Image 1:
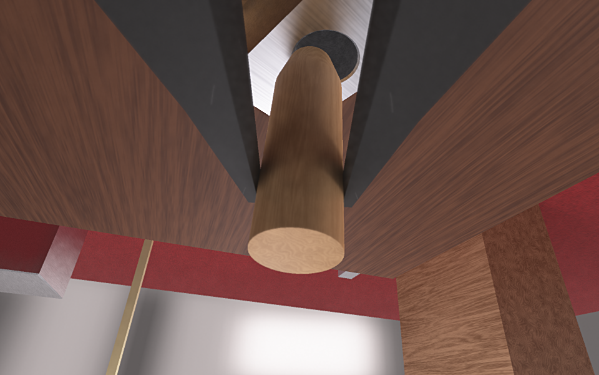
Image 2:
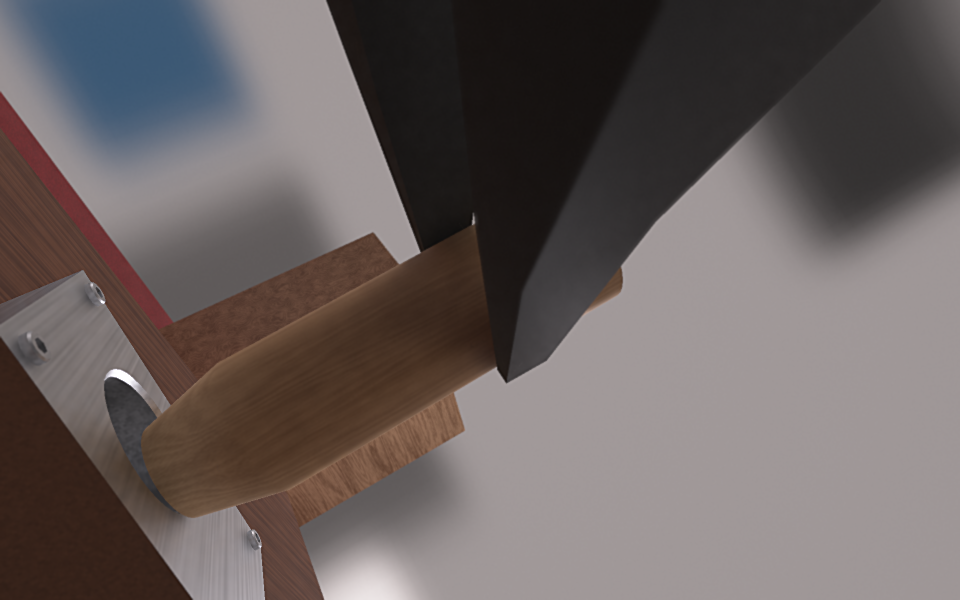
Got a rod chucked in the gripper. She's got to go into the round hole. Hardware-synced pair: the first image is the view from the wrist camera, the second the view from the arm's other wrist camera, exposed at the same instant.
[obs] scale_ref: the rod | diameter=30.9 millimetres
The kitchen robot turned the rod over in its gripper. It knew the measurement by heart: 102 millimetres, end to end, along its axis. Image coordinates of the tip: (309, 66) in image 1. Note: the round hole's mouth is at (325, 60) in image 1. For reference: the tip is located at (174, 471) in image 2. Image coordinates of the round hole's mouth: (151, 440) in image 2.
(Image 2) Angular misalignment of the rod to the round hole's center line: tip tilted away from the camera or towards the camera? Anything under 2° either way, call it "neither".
Away
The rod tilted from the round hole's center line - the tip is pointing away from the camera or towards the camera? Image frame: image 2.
Away
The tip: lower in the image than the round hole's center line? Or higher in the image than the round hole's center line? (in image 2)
Lower
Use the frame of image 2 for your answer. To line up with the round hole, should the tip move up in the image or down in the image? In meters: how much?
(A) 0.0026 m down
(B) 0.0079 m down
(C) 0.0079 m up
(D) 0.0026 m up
C
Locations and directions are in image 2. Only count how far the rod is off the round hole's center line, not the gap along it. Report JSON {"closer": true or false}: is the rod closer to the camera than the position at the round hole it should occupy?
{"closer": true}
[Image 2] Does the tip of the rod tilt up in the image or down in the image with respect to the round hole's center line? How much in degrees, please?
2.3° down
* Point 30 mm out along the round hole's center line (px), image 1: (324, 105)
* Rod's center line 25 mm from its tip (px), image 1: (307, 98)
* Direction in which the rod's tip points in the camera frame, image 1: [0.06, -0.79, 0.61]
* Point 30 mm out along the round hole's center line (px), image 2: (287, 372)
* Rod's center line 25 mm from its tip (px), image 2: (284, 408)
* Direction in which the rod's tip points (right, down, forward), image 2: [-0.86, 0.49, -0.16]
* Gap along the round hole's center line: 0.0014 m
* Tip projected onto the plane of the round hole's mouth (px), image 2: (168, 474)
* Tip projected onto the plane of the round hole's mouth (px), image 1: (310, 64)
